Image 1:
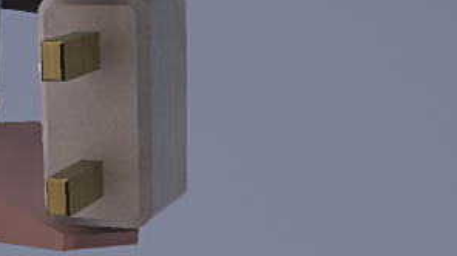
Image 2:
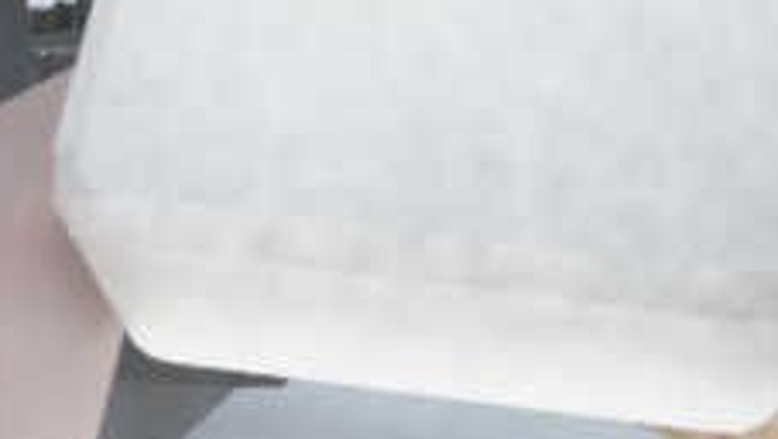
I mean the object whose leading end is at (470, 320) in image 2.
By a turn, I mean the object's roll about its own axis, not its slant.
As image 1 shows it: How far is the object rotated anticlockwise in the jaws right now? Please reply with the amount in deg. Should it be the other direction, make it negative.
8
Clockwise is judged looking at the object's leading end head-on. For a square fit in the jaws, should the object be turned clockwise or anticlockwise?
clockwise
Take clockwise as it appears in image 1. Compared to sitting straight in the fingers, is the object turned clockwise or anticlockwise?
anticlockwise
